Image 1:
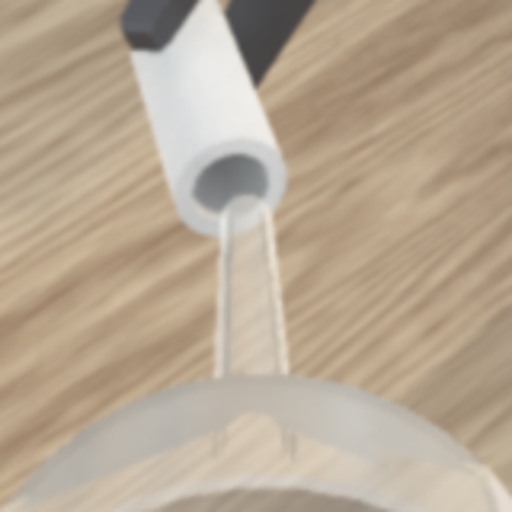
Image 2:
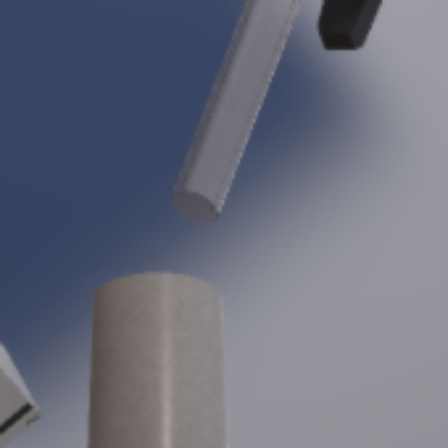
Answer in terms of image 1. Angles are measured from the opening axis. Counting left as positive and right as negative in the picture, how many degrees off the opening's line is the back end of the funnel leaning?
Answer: 8°
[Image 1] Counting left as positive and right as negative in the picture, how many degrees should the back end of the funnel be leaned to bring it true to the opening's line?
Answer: -8°
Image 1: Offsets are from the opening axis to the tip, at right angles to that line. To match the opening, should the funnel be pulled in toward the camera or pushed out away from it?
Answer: Pushed out
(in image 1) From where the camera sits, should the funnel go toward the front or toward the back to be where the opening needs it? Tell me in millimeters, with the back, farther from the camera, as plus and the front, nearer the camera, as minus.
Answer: +4 mm
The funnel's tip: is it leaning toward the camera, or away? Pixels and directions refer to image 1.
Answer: away
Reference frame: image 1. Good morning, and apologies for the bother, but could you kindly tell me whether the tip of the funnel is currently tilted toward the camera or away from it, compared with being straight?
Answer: Away
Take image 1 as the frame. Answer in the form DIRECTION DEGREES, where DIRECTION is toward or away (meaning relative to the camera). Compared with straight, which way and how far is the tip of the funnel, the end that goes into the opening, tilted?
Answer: away 20
